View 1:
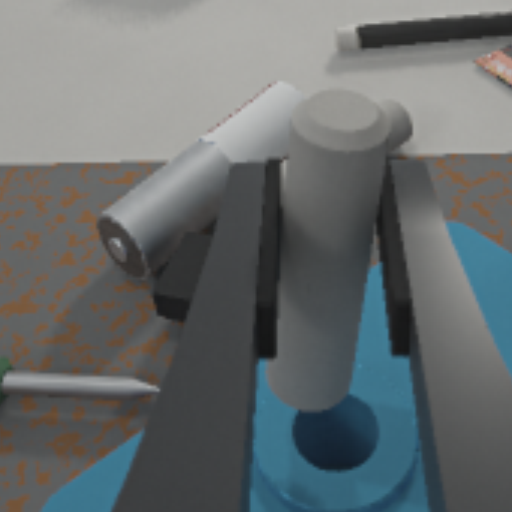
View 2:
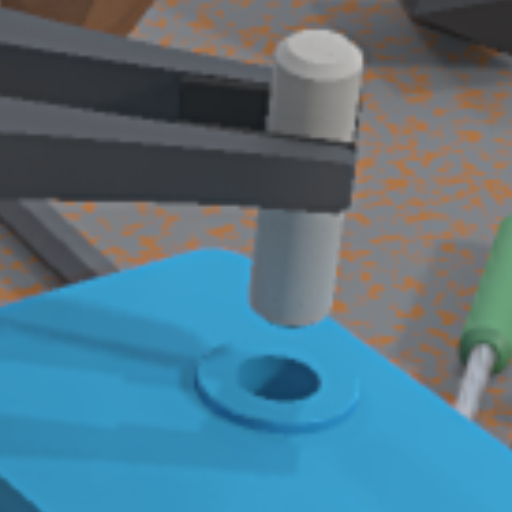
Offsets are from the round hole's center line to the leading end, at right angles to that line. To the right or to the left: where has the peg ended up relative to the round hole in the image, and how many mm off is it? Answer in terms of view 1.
To the left, 5 mm

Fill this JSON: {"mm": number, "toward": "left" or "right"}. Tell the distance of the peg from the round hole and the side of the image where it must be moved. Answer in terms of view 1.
{"mm": 5, "toward": "right"}

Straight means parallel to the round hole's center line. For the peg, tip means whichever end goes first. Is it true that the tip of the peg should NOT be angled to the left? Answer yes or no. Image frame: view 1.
yes

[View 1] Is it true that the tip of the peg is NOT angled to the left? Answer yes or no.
no
